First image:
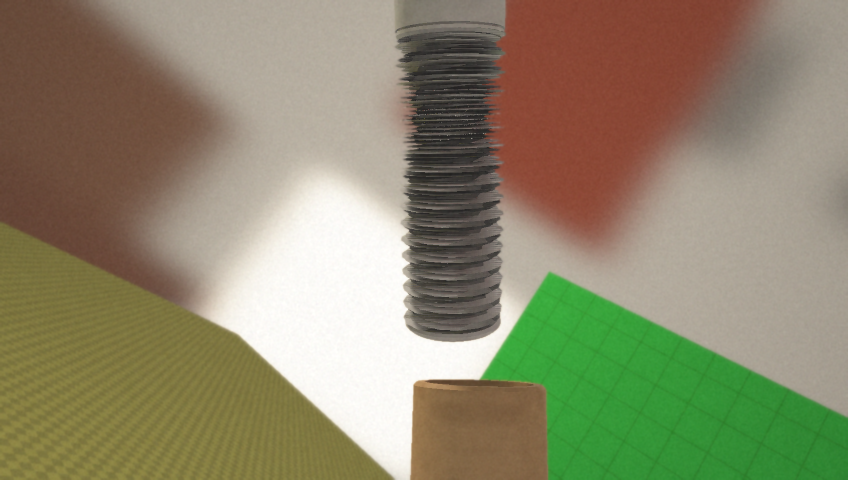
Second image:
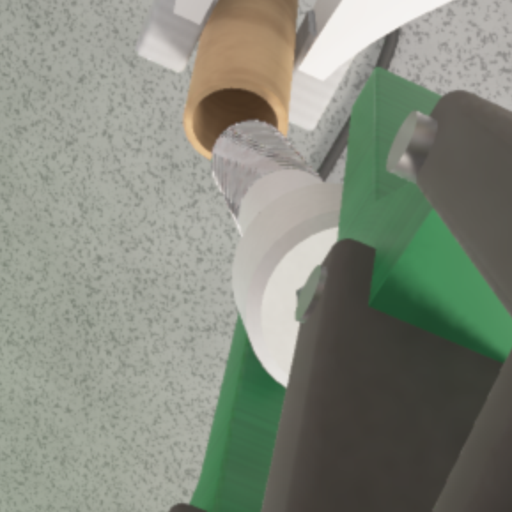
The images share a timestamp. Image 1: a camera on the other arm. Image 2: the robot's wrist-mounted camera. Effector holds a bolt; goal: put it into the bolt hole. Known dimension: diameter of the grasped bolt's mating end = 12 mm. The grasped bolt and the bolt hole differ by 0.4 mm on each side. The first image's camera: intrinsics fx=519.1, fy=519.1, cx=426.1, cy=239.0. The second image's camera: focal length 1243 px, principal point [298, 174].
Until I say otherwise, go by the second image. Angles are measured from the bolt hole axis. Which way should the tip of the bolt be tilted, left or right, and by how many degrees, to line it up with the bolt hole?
Right, 9 degrees
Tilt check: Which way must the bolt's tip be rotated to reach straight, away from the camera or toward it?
The tip must be rotated 24° toward the camera.
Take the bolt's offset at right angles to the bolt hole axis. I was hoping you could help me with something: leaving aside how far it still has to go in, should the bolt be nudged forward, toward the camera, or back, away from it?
forward
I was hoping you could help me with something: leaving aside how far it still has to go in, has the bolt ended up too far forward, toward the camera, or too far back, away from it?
back
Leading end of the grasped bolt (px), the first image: [452, 323]
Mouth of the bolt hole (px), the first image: [478, 382]
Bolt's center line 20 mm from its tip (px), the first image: [451, 155]
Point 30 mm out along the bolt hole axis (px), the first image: [480, 142]
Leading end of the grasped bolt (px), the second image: [251, 160]
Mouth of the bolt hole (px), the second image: [235, 124]
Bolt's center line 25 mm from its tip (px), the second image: [278, 201]
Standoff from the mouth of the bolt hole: 6.8 mm
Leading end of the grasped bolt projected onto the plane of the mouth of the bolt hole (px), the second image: [254, 134]
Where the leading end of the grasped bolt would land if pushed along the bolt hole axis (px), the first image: [451, 381]
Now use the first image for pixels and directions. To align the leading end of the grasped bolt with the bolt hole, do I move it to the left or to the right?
Right
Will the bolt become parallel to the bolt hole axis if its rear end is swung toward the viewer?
No
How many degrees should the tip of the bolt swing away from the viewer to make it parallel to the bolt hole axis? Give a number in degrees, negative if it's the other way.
-25
